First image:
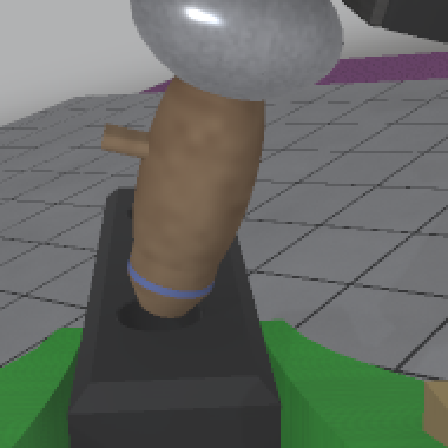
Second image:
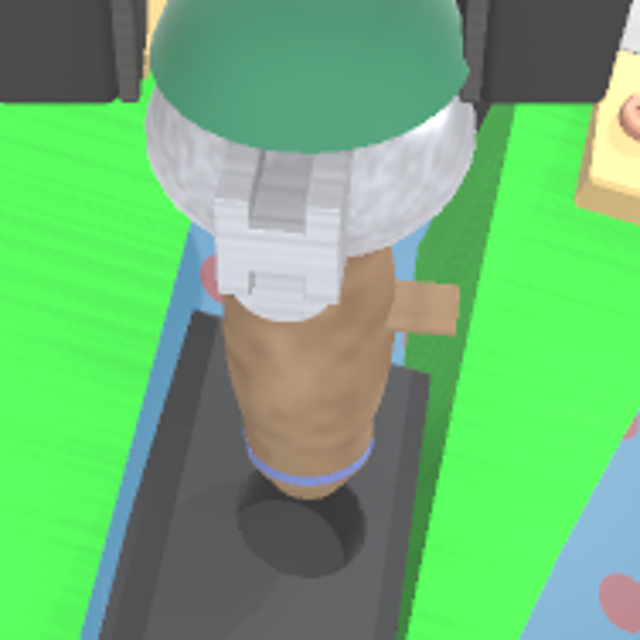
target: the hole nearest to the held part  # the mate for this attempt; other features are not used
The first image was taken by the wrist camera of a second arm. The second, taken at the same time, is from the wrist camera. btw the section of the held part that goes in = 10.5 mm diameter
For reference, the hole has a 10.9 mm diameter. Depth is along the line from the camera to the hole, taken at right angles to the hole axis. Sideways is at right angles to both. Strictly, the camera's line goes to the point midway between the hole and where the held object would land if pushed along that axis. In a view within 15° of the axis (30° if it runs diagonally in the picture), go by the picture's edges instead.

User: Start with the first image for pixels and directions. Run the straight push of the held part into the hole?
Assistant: Not yet. Swing the held part's tail end 15° to the left and 8° further from the camera, pivoting on its tip. Shift the held part 3.0 mm further from the camera. Then guide it straight in.
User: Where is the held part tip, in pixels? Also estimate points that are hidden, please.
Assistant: [163, 304]
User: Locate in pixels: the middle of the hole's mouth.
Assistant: [159, 312]
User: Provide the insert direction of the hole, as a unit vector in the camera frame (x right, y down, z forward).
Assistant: [0.00, 0.93, 0.36]
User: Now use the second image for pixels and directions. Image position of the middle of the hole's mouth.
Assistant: [301, 517]
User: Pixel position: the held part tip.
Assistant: [308, 471]
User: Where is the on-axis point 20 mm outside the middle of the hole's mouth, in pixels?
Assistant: [363, 385]
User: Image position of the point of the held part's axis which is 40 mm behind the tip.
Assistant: [310, 76]
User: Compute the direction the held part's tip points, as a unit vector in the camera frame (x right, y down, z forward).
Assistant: [0.00, 0.71, 0.70]
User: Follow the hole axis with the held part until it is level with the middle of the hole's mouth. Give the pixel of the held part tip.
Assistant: [301, 486]
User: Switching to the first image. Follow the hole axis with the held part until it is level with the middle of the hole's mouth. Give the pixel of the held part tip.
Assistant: [163, 322]
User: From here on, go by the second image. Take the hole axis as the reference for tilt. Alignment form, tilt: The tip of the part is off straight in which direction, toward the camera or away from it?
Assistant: The tip is off straight by 4° toward the camera.
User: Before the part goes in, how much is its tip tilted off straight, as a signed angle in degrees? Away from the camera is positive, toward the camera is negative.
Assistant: -4°
